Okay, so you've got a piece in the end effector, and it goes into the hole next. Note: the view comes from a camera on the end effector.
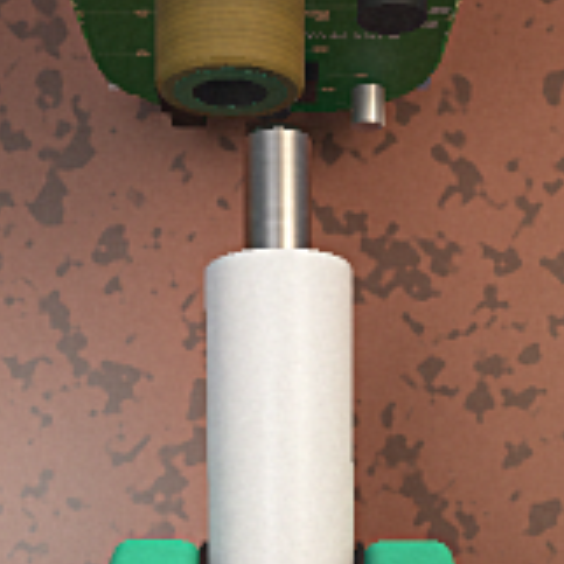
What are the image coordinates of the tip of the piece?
(277, 132)
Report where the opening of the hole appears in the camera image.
(230, 92)
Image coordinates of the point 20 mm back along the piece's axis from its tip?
(279, 385)
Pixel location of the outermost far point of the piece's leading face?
(276, 142)
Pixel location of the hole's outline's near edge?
(229, 77)
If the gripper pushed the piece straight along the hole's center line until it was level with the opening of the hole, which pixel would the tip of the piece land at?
(277, 98)
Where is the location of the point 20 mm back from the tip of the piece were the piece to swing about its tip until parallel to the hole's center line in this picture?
(275, 387)
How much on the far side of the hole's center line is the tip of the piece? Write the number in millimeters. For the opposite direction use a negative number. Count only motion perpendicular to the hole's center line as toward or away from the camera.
1.0
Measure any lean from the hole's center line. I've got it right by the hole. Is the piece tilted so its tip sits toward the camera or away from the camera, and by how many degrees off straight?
Tip away from the camera, 4°
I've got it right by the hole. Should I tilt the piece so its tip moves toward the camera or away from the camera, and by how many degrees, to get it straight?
Tip toward the camera, 4°
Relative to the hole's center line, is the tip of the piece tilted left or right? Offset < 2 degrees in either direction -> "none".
none
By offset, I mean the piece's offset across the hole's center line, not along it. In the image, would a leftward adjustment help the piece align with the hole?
Yes
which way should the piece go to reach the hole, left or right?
left
